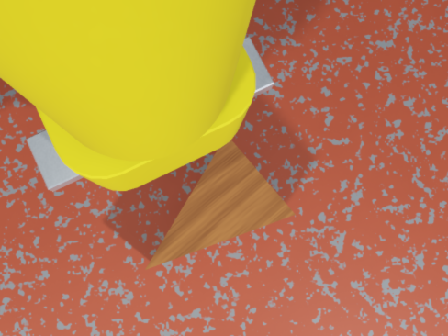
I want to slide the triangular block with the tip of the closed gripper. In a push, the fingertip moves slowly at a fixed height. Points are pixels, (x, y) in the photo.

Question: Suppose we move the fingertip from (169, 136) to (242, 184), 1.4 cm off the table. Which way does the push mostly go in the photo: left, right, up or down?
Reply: right

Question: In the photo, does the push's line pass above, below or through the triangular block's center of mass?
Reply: Above it

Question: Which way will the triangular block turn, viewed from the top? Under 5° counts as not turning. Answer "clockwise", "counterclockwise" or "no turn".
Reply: clockwise
